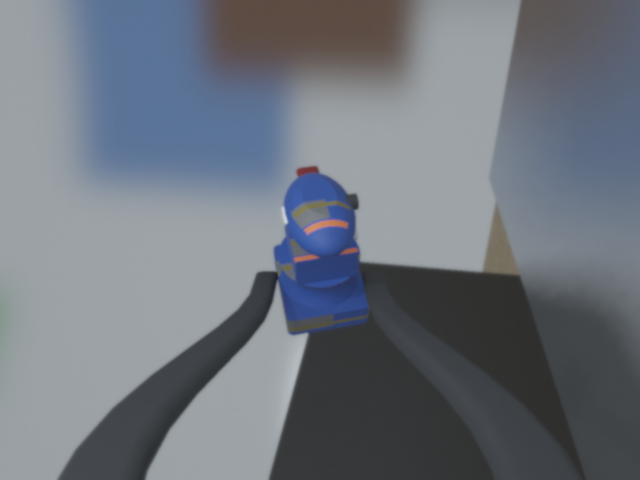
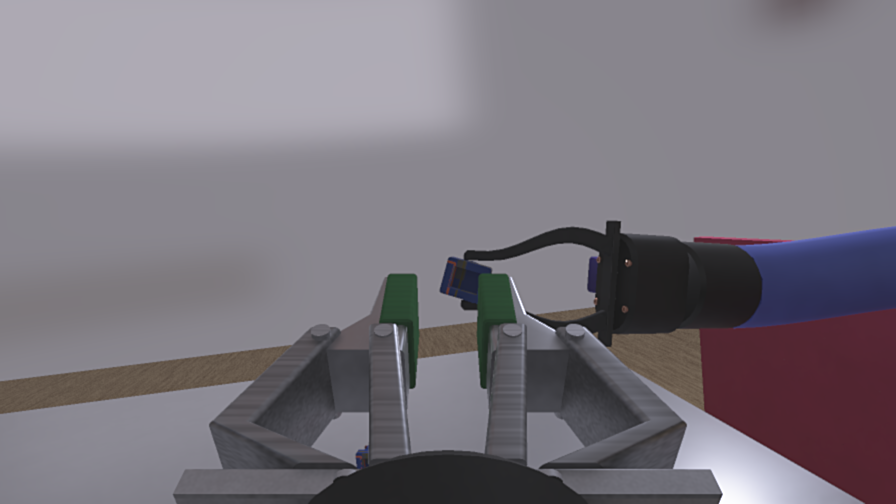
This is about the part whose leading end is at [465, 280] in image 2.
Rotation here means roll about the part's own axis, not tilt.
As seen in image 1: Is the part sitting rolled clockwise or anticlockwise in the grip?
Anticlockwise

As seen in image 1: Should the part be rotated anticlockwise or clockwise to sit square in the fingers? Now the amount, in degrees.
Clockwise, 12 deg

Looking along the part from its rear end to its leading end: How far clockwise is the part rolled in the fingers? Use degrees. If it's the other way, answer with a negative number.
-12

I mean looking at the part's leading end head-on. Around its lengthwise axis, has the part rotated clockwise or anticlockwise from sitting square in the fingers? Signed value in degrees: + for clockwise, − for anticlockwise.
12
